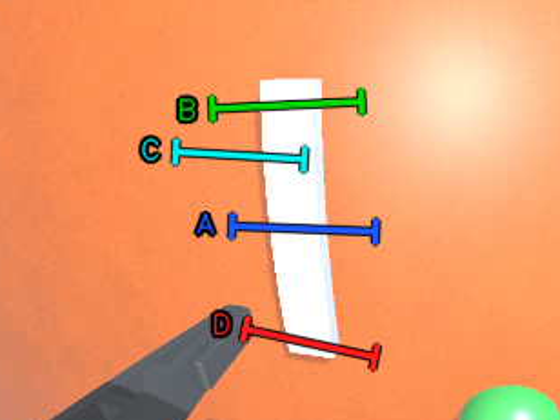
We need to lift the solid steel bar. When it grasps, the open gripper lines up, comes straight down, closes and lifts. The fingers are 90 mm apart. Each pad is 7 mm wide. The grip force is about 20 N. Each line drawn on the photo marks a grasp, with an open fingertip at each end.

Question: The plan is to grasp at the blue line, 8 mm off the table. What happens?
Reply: It's held firmly, and lifts cleanly.
